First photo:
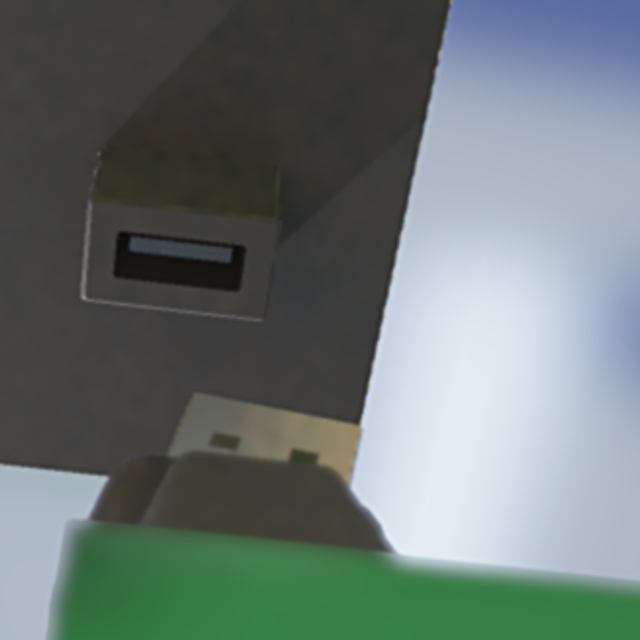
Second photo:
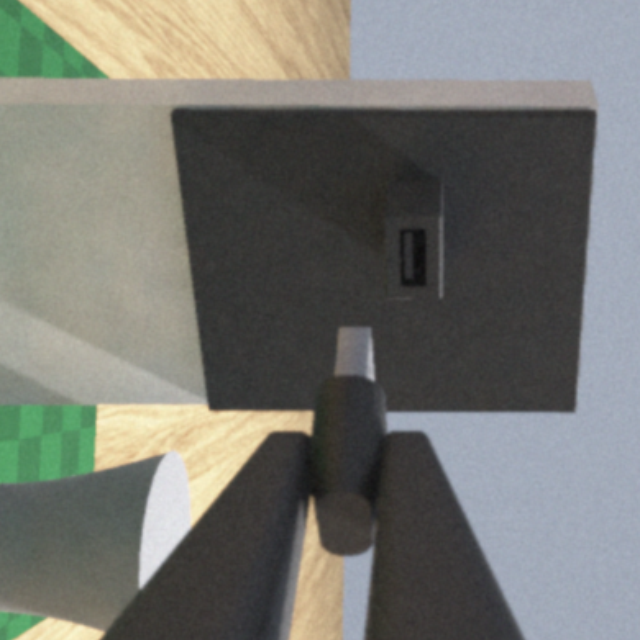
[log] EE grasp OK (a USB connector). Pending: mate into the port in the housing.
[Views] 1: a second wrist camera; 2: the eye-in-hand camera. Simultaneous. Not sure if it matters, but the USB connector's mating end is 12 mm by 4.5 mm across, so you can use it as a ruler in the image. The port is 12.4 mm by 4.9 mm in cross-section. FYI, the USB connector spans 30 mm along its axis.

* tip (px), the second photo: [357, 355]
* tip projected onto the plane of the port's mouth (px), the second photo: [375, 223]
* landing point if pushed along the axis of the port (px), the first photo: [265, 204]
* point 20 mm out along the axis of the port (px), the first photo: [170, 360]
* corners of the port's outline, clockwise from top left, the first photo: [116, 230], [247, 245], [240, 293], [112, 277]
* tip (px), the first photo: [273, 435]
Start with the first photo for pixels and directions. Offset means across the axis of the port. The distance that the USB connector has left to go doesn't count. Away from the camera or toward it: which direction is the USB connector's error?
Toward the camera.
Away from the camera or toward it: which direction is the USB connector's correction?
Away from the camera.
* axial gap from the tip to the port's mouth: 42 mm
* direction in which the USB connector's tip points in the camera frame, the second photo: [-0.02, -0.61, 0.79]
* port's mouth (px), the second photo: [413, 258]
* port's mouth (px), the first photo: [179, 261]
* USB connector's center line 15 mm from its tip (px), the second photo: [351, 435]
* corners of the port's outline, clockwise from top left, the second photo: [399, 228], [426, 228], [426, 286], [400, 286]
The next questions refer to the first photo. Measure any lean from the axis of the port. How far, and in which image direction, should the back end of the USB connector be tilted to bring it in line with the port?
10° to the right
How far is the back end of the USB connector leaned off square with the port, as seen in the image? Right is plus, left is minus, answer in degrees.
-10°
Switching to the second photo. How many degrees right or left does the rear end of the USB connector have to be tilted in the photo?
2° left.
